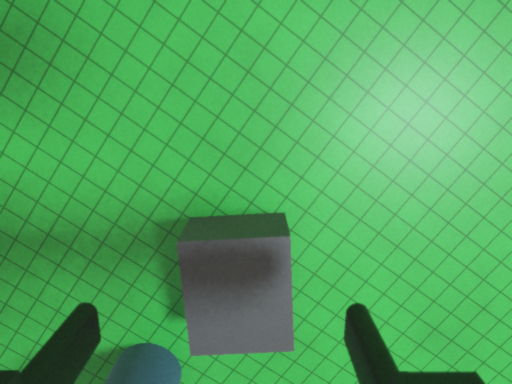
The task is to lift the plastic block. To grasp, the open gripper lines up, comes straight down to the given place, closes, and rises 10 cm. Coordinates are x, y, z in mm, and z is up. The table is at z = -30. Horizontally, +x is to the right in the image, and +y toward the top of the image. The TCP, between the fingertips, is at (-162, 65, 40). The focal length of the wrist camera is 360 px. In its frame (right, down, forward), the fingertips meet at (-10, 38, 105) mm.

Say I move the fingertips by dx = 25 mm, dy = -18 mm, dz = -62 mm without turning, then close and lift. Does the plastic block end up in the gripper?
No.

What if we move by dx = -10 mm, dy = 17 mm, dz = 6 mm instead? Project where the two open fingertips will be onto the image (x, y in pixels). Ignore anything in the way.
(44, 280) and (314, 281)

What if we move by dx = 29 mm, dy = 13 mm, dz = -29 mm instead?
(210, 241) and (408, 242)
